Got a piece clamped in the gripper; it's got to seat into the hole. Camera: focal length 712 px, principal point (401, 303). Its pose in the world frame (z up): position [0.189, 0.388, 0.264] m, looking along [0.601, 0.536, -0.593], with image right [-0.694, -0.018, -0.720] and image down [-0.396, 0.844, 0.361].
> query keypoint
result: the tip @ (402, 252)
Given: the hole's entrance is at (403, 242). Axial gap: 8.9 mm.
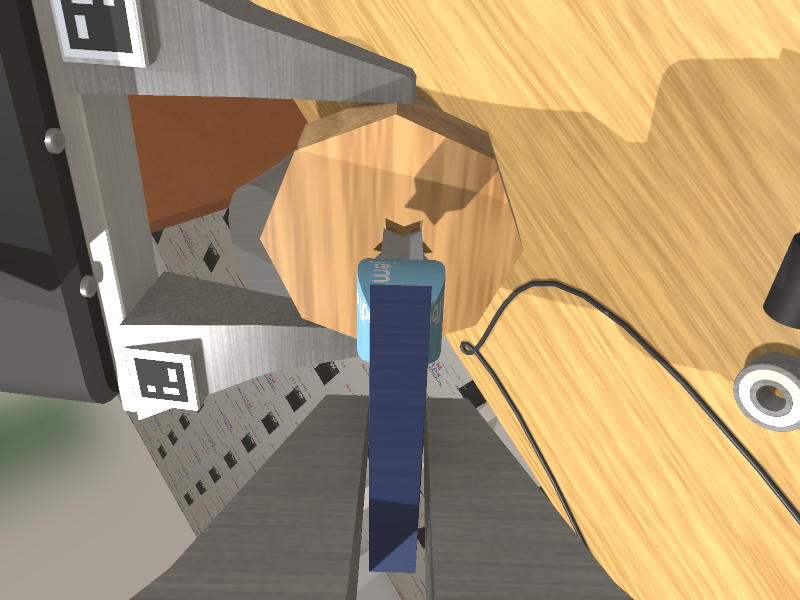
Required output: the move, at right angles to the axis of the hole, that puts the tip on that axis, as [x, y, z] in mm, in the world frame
[-0.1, 2.5, -0.1]

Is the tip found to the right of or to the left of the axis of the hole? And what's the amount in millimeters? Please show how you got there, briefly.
Tip at (402, 252), hole at (403, 242)
Gap along the axis ≈ 8.9 mm
Pushed straight in, it lands at (402, 231)
Its miss has a component of 0.8 px to the left
Scale that way ≈ 4.88 px/mm
Offset = 0.8 / 4.88 = 0.2 mm
=> Left, 0.2 mm

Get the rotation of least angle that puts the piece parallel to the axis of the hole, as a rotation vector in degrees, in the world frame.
[-5, 0, -5]

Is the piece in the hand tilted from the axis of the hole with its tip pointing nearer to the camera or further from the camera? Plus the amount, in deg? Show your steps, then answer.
If it were straight, the piece would be seen about 28° from end-on
It's seen about 21° from end-on
Its back end leans 28 - 21 = 7° nearer to the camera, so its tip points further from the camera
=> Further, 7 degrees

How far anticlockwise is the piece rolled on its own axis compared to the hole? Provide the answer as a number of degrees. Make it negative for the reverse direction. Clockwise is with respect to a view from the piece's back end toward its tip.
1

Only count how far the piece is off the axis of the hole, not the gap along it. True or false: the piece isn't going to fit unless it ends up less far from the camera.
False

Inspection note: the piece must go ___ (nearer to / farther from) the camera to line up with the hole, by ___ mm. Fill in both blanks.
Farther from, 2.5 mm
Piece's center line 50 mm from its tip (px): (397, 391)
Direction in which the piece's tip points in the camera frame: [0.01, -0.43, 0.90]
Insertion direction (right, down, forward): [0.02, -0.54, 0.84]
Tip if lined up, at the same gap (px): (402, 263)
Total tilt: 7 degrees
